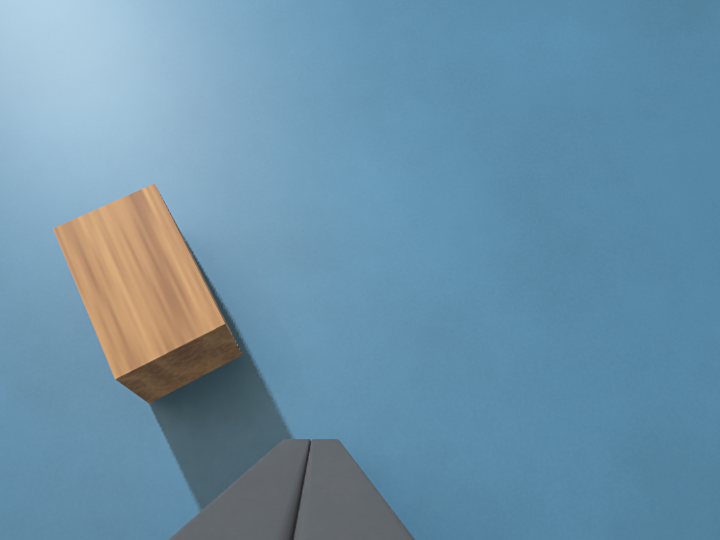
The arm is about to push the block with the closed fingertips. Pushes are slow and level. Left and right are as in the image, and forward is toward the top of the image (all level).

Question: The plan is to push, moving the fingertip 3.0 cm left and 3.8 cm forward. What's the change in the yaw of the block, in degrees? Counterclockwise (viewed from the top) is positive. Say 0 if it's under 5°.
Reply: 12

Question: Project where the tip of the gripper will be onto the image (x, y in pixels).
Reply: (200, 296)

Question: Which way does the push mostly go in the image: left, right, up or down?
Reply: up

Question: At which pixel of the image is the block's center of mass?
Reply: (151, 294)
